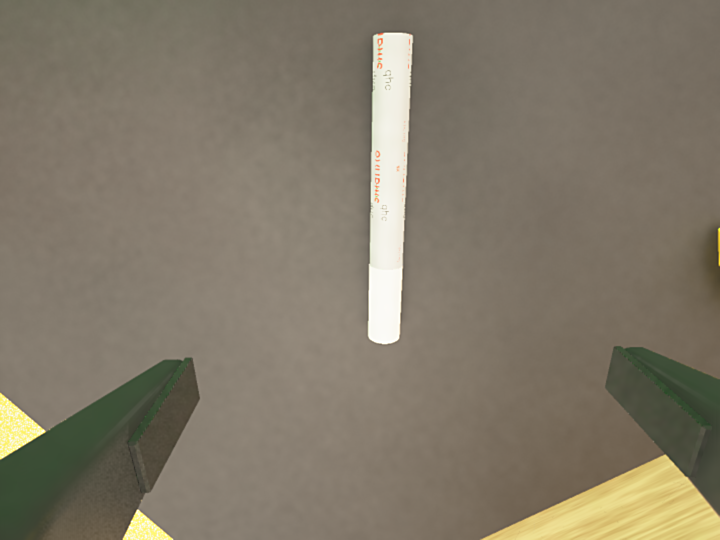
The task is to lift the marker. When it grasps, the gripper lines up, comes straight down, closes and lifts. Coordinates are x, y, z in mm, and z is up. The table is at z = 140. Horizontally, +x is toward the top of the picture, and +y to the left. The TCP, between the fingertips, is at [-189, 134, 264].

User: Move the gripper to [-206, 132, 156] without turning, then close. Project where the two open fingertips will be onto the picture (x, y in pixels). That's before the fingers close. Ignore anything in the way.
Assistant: [285, 275] and [478, 270]

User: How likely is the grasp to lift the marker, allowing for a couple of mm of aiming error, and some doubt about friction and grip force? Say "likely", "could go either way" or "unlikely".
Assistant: unlikely

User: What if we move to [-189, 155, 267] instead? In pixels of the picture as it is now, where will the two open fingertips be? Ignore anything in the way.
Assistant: [94, 386] and [518, 374]

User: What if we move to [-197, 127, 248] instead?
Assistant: [248, 369] and [594, 359]

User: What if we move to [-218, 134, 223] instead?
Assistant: [250, 379] and [522, 372]

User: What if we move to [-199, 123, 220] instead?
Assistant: [281, 326] and [561, 318]

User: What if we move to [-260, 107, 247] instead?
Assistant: [328, 532] and [615, 524]

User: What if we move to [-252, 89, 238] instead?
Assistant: [382, 490] and [656, 482]

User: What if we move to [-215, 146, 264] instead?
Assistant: [161, 467] and [537, 456]
